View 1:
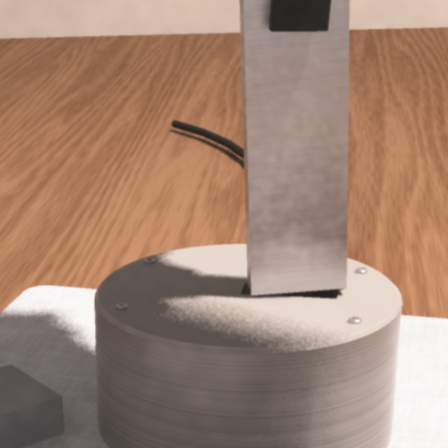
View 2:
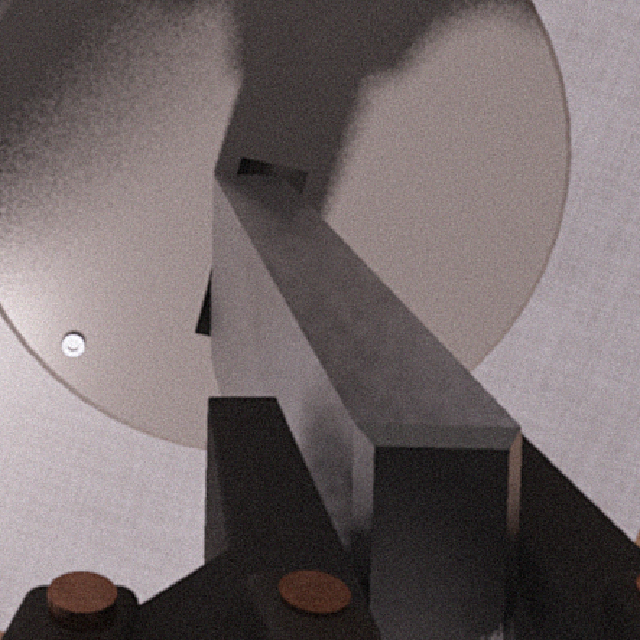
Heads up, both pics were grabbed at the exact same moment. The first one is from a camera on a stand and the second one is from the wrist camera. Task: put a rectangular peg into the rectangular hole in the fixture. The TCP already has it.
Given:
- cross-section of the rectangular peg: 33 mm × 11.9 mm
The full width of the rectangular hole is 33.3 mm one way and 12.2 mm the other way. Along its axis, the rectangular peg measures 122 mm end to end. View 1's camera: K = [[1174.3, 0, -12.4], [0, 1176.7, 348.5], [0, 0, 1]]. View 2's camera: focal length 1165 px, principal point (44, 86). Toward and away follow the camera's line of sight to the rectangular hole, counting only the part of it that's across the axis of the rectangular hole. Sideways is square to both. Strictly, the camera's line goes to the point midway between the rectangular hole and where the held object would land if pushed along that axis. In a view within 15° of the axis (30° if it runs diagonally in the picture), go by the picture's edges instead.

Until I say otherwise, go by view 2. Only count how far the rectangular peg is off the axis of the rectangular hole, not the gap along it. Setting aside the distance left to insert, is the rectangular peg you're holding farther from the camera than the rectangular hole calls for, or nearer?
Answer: Farther
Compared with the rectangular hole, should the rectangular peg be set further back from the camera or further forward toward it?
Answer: Further forward
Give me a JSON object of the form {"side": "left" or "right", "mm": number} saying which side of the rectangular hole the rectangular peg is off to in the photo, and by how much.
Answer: {"side": "left", "mm": 2}
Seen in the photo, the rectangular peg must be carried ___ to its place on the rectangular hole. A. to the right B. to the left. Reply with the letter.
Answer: A
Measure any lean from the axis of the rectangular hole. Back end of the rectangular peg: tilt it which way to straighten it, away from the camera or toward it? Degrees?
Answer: Away from the camera, 4°
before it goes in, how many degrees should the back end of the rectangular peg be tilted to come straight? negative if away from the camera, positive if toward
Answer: -4°
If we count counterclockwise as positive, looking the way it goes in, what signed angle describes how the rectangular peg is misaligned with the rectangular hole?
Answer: 13°
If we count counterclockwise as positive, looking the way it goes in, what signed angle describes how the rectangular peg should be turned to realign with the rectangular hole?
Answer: -13°
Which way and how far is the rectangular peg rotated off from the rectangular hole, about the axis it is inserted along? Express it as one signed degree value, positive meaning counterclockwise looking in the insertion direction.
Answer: +13°
